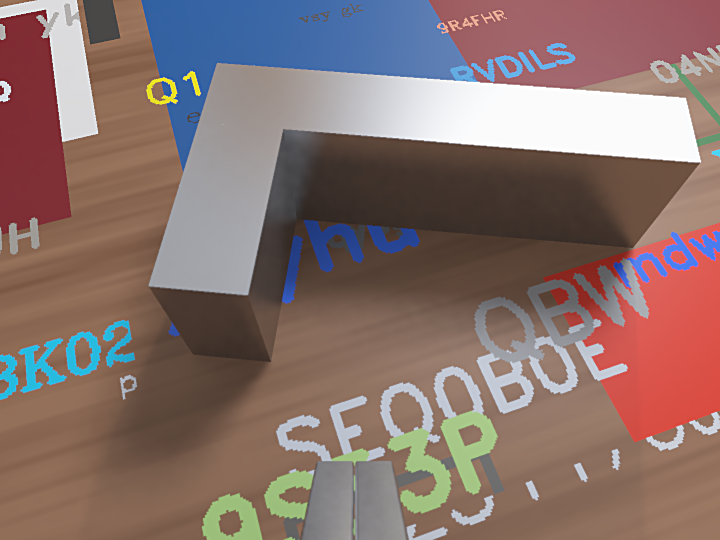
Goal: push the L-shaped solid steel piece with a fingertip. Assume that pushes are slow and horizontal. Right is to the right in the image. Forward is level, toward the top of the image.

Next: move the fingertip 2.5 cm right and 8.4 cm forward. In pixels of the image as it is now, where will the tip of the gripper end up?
(462, 115)

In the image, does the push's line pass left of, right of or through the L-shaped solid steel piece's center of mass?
Right of it

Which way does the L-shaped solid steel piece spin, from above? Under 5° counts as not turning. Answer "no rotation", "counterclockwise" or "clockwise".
counterclockwise
